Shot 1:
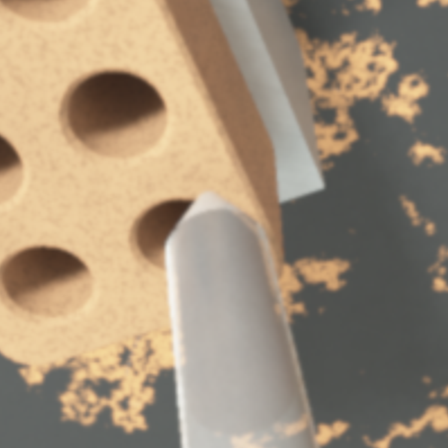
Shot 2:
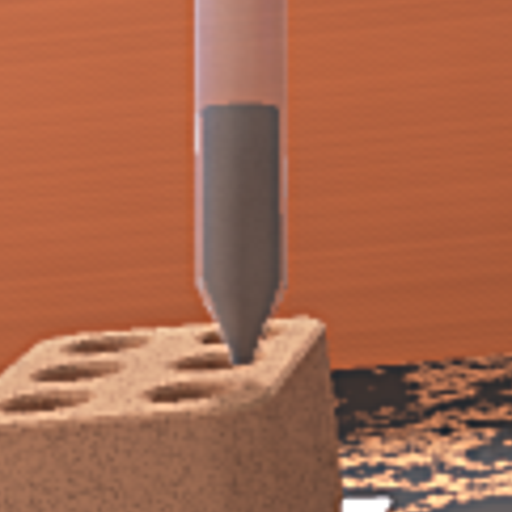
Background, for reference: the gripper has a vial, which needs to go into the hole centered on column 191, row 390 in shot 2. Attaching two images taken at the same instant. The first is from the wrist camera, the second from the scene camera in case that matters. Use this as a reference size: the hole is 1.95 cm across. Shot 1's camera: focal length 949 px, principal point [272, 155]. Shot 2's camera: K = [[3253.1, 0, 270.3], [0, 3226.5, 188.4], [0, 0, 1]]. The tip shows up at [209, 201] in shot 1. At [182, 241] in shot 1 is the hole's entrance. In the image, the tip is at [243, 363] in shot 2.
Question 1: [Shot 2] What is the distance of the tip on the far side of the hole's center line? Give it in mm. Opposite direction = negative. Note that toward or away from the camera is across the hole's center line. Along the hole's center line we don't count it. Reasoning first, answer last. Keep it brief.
Shot 2: tip at [243, 363], hole at [191, 390]
Shot 1: tip at [209, 201], hole at [182, 241]
Let g be the gap along the axis, d the offset away from shot 2's camera, and s the offset to the right in shot 2
s ≈ 11.5 mm
In shot 2 it looks 4.4 mm out along the axis: 0.98 g + 0.19 d = 4.4
In shot 1 it looks -8.2 mm out along the axis: 0.59 g - 0.64 d - 0.5 s = -8.2
Solving: g = 3.2 mm, d = 6.8 mm
Final answer: +6.8
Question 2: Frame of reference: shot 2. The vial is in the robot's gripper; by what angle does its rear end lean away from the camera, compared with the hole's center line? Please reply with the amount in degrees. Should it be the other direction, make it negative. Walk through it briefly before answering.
If it were straight, the vial would be seen about 80° from end-on
It's seen about 77° from end-on
Its rear end leans 80 - 77 = 3° nearer to the camera, so its tip points further from the camera
Final answer: -3
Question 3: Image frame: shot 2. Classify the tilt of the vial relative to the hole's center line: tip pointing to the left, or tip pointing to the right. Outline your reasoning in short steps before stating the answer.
Tip at [243, 363]
50 mm back along its center line: [240, 130]
If it were straight, that would be at [217, 130]
The difference has a component of 23.3 px to the right
At about 4.81 px/mm, that's 23.3 / 4.81 = 4.8 mm
Its rear end leans asin(4.8 / 50) = 6° that way, so its tip points to the left
Final answer: left
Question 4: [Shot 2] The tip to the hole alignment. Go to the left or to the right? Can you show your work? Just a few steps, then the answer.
Tip at [243, 363], hole at [191, 390]
Gap along the axis ≈ 3.2 mm
Pushed straight in, it lands at [245, 378]
Its miss has a component of 55.0 px to the right
Scale that way ≈ 4.78 px/mm
Offset = 55.0 / 4.78 = 11.5 mm
Final answer: left
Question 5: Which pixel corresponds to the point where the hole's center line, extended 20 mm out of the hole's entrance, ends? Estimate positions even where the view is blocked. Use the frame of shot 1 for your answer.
[177, 303]
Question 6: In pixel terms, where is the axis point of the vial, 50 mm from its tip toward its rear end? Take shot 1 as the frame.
[238, 376]
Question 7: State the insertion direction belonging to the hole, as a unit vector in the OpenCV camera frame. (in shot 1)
[-0.04, -0.52, 0.86]
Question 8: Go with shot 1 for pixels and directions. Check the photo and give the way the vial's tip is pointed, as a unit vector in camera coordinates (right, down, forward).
[-0.15, -0.50, 0.85]
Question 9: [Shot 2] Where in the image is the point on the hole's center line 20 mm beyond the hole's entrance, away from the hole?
[180, 297]
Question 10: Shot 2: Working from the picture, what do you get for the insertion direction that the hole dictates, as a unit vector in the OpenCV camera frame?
[0.11, 0.99, 0.13]
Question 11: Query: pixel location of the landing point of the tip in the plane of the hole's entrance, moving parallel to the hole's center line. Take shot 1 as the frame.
[209, 192]
